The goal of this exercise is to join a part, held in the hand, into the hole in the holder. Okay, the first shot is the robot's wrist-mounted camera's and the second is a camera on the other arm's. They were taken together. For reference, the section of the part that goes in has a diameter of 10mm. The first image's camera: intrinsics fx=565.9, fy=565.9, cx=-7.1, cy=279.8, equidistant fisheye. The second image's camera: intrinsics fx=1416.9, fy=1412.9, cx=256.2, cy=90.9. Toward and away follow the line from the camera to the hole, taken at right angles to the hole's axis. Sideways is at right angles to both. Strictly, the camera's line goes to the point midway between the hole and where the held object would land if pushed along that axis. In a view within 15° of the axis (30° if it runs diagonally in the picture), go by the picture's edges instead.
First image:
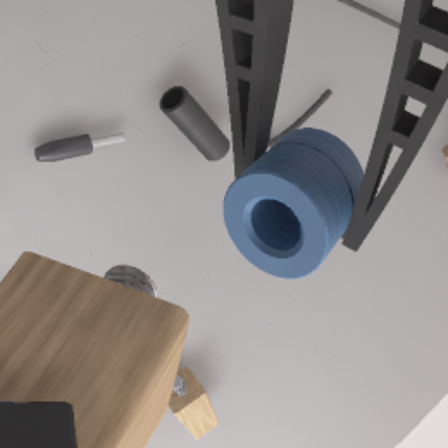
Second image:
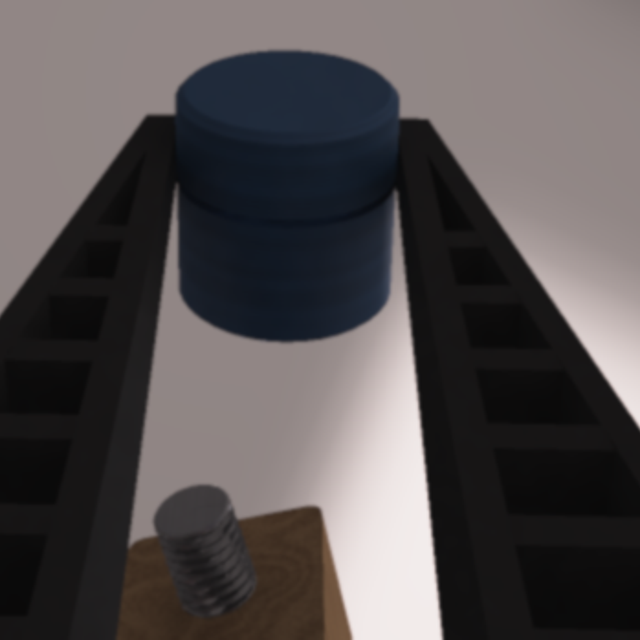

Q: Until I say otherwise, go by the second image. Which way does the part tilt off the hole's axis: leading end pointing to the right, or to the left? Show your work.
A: Leading end at [191, 509]
10 mm back along its center line: [213, 573]
If it were straight, that would be at [192, 574]
The difference has a component of 21.4 px to the right
At about 8.15 px/mm, that's 21.4 / 8.15 = 2.6 mm
Its tail end leans asin(2.6 / 10) = 15° that way, so its leading end points to the left
Answer: Left
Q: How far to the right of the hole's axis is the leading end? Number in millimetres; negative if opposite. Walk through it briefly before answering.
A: Leading end at [191, 509], hole at [284, 285]
Gap along the axis ≈ 31.2 mm
Pushed straight in, it lands at [187, 285]
Its miss has a component of 97.1 px to the left
Scale that way ≈ 8.97 px/mm
Offset = 97.1 / 8.97 = 10.8 mm
Answer: -10.8
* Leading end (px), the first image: [131, 286]
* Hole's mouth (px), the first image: [272, 227]
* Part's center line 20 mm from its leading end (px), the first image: [76, 372]
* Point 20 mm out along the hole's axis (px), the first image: [220, 283]
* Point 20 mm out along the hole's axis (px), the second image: [282, 432]
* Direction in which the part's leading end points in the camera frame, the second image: [-0.26, -0.90, -0.35]
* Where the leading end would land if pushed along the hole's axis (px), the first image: [227, 201]
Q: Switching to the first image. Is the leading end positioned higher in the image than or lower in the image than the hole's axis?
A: Higher
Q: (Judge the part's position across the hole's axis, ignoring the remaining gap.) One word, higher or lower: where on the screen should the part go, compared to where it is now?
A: lower
